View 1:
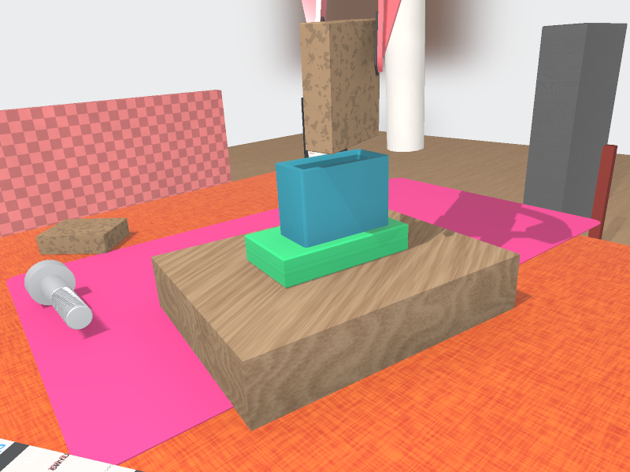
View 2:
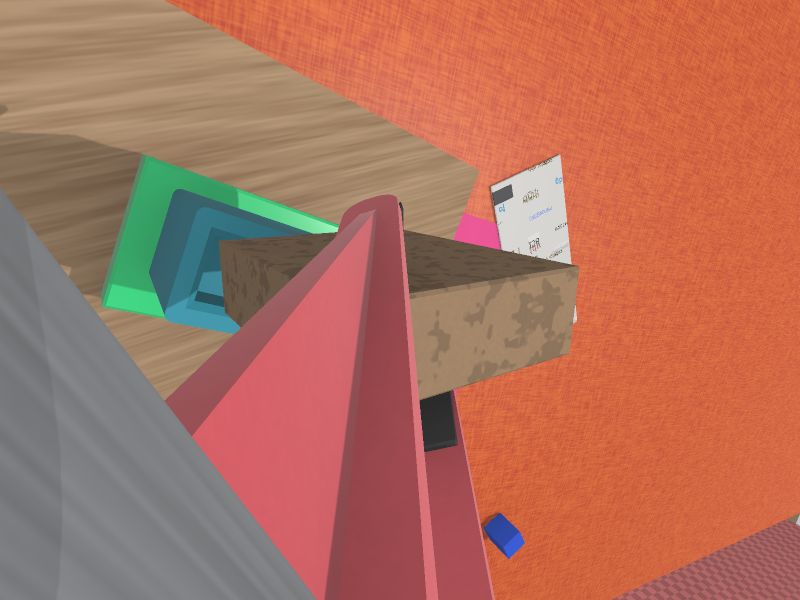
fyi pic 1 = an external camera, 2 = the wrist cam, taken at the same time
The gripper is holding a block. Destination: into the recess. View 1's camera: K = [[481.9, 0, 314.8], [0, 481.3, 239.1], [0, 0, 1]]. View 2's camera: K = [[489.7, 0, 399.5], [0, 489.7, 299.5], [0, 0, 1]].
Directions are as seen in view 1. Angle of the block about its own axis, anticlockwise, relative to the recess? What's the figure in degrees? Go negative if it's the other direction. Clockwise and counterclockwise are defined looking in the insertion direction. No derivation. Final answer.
21
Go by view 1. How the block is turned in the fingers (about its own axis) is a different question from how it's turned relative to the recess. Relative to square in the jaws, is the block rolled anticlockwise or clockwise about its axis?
clockwise
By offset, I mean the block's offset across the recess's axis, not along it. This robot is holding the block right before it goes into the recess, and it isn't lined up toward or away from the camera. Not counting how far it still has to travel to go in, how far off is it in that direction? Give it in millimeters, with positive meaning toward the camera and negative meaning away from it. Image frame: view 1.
+7.9 mm
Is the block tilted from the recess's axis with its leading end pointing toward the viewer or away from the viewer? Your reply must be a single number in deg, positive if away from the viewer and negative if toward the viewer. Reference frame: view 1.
4
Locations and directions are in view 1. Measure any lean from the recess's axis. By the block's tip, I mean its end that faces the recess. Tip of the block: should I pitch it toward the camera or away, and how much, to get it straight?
Toward, 4°
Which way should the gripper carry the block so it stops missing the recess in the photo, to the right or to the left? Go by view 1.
It should carry it to the left.
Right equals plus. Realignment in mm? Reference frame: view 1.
-7.0 mm
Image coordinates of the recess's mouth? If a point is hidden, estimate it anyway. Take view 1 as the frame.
(332,159)
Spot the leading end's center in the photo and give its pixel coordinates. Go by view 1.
(344,142)
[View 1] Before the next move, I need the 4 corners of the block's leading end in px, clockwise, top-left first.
(307,150), (354,132), (377,135), (332,154)
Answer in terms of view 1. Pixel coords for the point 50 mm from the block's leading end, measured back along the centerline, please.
(342,50)
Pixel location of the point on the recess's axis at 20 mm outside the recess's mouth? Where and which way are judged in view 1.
(331,125)
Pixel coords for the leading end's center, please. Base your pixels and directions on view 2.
(315,266)
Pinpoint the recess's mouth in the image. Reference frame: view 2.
(294,292)
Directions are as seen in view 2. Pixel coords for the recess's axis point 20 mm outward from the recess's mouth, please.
(319,313)
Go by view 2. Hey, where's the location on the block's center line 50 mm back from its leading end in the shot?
(427,313)
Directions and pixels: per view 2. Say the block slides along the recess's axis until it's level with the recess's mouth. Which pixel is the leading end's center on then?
(301,257)
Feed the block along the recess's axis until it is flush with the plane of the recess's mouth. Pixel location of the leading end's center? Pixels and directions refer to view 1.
(344,161)
